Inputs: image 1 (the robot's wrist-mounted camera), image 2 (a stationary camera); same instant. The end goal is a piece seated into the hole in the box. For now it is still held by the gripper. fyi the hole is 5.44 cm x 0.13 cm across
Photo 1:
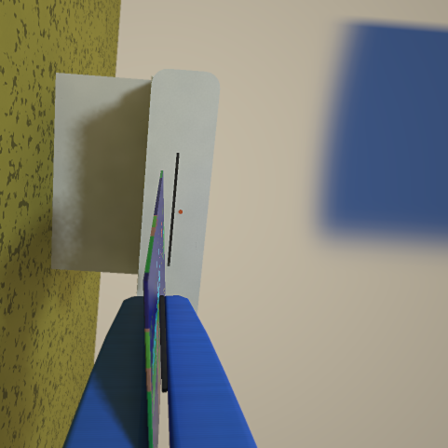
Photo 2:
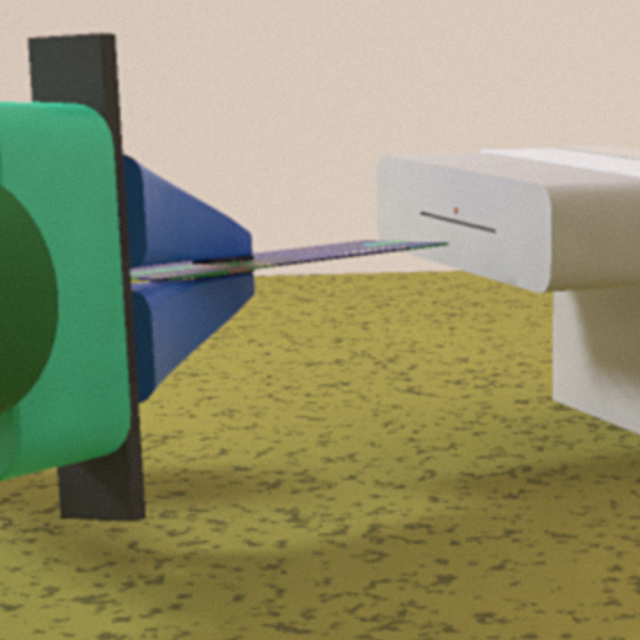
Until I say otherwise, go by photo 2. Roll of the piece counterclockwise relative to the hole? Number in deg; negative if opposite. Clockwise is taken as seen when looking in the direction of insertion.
5

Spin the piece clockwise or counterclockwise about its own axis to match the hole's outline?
clockwise

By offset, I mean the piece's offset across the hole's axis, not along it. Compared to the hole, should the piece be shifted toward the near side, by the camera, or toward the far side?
Toward the far side, 4.3 mm.

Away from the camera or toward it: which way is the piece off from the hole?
toward

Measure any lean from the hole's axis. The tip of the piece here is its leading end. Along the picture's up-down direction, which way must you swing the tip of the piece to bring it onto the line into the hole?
Downward

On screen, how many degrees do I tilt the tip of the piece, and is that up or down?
4°, down

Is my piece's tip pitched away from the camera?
Yes.

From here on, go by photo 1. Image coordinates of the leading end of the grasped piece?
(163, 233)

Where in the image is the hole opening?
(173, 211)

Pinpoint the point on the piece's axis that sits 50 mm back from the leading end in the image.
(157, 301)

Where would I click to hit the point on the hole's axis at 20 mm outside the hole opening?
(175, 223)

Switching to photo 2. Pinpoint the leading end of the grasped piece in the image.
(404, 242)

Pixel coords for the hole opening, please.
(456, 221)

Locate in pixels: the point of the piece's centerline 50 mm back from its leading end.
(245, 262)

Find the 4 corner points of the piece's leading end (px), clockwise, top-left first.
(365, 240), (446, 242), (446, 245), (365, 243)

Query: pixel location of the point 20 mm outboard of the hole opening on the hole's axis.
(395, 224)

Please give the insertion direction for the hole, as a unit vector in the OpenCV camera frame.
[0.87, -0.09, 0.49]

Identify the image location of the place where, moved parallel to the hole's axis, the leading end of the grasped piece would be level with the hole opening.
(463, 239)

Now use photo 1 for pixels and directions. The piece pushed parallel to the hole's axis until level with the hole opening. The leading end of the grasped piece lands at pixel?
(161, 220)
